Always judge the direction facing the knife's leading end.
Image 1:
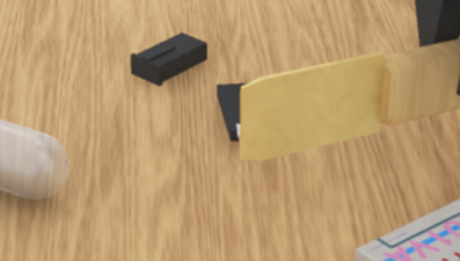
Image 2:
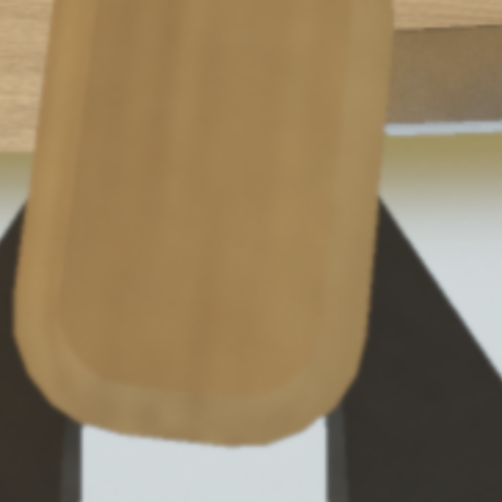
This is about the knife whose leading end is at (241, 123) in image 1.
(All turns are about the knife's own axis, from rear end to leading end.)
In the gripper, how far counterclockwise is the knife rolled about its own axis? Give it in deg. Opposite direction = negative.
6
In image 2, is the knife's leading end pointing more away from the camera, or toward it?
away
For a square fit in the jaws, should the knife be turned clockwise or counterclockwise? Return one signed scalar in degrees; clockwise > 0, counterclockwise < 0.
6
